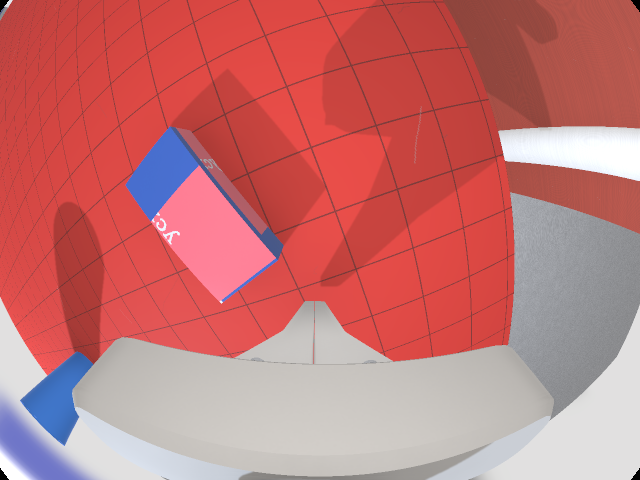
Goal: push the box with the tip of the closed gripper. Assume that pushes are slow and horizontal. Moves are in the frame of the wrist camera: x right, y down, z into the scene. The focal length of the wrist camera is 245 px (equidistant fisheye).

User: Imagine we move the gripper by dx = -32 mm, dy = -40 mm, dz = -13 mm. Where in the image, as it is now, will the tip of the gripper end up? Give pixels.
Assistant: (250, 232)

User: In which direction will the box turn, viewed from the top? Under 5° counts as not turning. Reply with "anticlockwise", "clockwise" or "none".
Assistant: anticlockwise

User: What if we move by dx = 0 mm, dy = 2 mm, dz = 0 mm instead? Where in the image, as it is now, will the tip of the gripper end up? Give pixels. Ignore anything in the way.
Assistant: (314, 308)
